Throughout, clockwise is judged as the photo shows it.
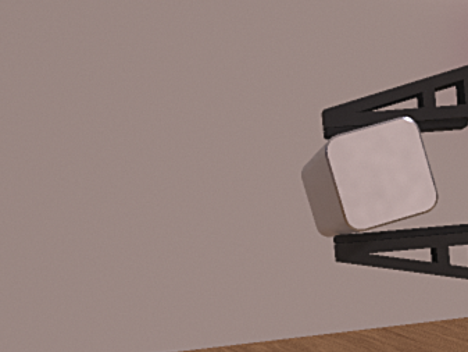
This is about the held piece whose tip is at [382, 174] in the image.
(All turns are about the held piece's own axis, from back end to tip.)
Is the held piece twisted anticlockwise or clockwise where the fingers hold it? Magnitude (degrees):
11.4° anticlockwise
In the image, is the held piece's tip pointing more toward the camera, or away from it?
toward
